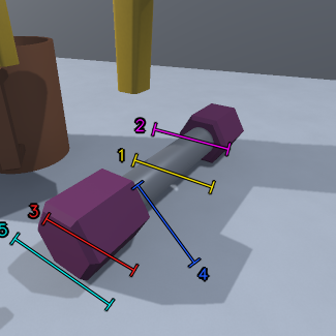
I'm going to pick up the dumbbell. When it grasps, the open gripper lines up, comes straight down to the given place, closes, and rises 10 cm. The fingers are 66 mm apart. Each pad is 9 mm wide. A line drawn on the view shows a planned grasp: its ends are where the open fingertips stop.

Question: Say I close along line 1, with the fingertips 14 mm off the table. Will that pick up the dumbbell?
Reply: Yes.
